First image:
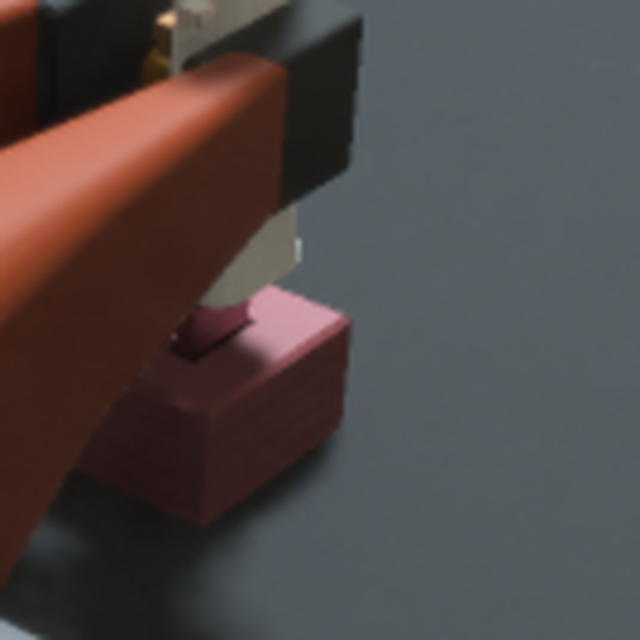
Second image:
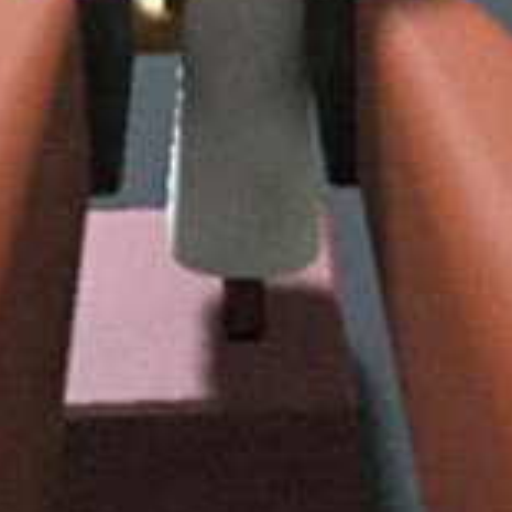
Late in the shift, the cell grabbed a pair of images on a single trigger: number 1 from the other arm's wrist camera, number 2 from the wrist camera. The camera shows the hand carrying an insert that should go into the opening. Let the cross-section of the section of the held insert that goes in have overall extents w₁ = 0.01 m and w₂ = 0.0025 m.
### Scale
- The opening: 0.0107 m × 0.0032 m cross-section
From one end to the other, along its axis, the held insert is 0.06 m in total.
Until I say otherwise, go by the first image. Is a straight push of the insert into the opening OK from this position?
Yes. It's lined up and straight, so push it straight in.
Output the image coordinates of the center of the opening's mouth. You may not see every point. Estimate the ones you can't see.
(211, 335)
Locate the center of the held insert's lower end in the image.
(210, 335)
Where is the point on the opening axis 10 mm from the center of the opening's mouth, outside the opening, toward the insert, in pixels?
(216, 251)
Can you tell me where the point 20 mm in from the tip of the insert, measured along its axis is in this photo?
(225, 163)
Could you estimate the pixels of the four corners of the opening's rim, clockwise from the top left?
(169, 350), (230, 310), (253, 320), (193, 361)
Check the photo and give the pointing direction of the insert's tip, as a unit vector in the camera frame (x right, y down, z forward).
[-0.04, 0.74, 0.67]
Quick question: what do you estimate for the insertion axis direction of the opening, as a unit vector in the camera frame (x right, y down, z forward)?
[-0.02, 0.75, 0.66]
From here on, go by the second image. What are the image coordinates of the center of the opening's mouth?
(243, 294)
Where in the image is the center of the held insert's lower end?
(243, 295)
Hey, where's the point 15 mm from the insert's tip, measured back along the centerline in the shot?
(243, 150)
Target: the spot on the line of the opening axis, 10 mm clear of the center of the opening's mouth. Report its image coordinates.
(240, 200)
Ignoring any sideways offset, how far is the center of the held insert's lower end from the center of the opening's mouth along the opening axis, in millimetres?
0.2 mm
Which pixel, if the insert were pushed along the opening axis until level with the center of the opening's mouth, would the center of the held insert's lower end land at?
(243, 297)
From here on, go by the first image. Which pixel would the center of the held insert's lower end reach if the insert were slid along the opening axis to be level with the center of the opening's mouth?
(210, 336)
